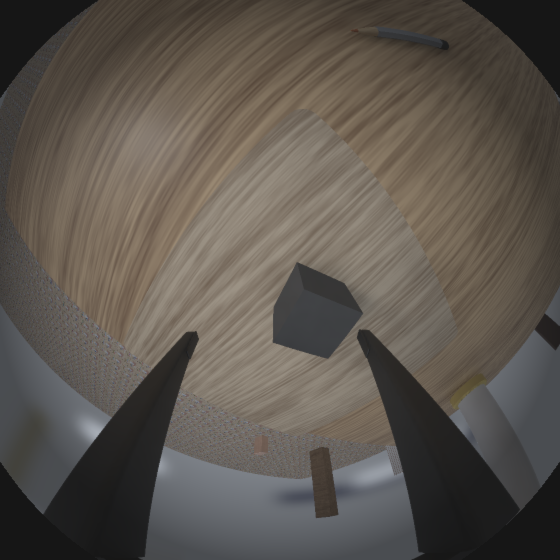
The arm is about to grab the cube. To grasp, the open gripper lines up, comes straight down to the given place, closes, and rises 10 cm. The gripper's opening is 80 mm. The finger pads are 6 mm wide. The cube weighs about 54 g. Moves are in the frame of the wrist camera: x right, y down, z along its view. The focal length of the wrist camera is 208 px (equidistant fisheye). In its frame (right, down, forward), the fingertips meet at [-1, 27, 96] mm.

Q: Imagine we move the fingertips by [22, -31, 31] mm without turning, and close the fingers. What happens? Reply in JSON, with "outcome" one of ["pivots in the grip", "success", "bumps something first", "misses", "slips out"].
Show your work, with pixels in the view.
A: Open fingertips: [248, 274] and [371, 273]
Their height above the table: 14 mm
Way in: clear.
The fingers overlap it by 25 mm from their tips.
They meet a corner or a slope.
That's too steep for friction to hold.
Answer: {"outcome": "slips out"}

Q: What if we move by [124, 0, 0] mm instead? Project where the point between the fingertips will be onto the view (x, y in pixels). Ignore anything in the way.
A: [466, 321]

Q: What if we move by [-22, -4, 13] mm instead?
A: [237, 322]

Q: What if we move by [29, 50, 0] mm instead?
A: [330, 417]

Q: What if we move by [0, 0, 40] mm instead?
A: [278, 320]

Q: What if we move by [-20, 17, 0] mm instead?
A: [238, 368]

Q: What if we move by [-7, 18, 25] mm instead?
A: [266, 354]

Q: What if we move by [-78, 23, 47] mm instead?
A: [179, 344]
